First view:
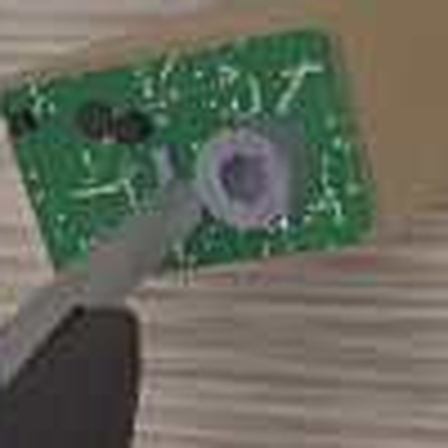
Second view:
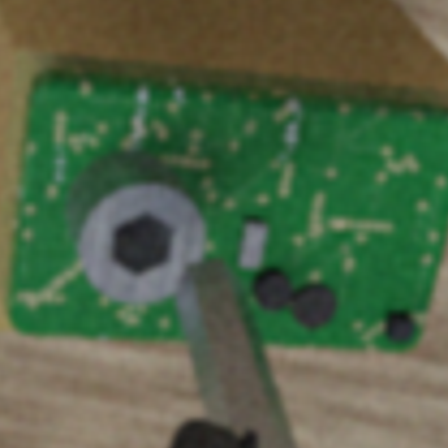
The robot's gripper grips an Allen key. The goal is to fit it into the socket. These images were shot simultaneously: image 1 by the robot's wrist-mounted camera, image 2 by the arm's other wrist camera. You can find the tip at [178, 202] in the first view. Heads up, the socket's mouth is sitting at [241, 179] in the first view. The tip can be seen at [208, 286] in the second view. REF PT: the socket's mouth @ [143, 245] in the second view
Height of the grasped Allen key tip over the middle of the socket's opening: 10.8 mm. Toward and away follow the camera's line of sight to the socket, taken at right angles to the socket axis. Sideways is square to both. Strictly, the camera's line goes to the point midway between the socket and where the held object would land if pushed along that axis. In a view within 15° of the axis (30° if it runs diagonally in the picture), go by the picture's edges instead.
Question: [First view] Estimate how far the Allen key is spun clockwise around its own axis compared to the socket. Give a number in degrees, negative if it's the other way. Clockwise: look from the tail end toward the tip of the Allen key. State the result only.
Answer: 12.6
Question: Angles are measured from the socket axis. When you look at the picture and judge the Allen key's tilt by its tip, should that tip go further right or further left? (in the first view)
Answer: The tip should go further right.
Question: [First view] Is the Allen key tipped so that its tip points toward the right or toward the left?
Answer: Its tip points toward the left.
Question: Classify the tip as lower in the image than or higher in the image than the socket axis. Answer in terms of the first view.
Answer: lower
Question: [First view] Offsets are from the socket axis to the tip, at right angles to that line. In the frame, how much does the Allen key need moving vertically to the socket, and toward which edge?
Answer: 1.2 mm, toward the top edge
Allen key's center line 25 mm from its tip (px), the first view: [125, 254]
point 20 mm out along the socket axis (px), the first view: [189, 214]
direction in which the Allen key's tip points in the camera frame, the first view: [0.12, -0.40, 0.91]
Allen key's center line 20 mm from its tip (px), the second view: [227, 353]
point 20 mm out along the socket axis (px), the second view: [176, 316]
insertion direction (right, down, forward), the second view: [-0.25, -0.60, 0.76]
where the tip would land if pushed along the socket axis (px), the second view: [189, 249]
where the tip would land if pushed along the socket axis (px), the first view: [207, 184]
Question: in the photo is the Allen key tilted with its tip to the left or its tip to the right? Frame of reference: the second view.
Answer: right
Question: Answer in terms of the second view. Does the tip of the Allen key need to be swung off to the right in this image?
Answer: No.
